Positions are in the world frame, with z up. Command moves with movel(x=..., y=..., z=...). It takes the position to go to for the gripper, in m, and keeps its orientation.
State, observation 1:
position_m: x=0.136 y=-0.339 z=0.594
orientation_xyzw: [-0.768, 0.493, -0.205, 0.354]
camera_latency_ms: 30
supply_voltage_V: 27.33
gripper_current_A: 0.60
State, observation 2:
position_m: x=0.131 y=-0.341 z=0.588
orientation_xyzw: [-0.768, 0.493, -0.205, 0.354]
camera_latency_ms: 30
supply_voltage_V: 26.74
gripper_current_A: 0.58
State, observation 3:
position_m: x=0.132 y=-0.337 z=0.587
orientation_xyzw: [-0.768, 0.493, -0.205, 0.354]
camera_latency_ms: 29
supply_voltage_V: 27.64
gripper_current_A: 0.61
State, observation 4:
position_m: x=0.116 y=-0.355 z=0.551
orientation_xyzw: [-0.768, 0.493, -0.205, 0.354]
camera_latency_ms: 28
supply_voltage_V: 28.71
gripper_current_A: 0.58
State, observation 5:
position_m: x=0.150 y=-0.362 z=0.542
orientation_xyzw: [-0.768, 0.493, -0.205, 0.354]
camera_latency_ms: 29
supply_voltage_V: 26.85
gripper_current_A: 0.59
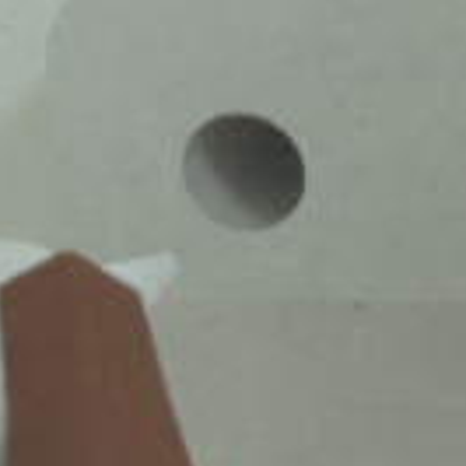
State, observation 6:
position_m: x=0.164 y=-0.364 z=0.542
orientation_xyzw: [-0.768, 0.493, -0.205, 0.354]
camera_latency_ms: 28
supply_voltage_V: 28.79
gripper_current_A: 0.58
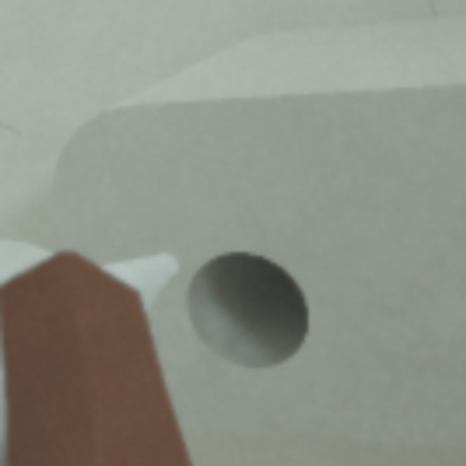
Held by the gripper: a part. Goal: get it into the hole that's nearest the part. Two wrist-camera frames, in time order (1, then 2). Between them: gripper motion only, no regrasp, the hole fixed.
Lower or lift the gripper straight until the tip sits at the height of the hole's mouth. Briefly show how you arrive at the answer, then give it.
Now at x=0.164 y=-0.364 z=0.542
Move by x=0.000 y=0.000 z=-0.009
x: 0.164 + 0.000 = 0.164
y: -0.364 + 0.000 = -0.364
z: 0.542 - 0.009 = 0.533
Answer: movel(x=0.164, y=-0.364, z=0.533)
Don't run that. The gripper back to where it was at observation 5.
movel(x=0.150, y=-0.362, z=0.542)
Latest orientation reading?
[-0.768, 0.493, -0.205, 0.354]
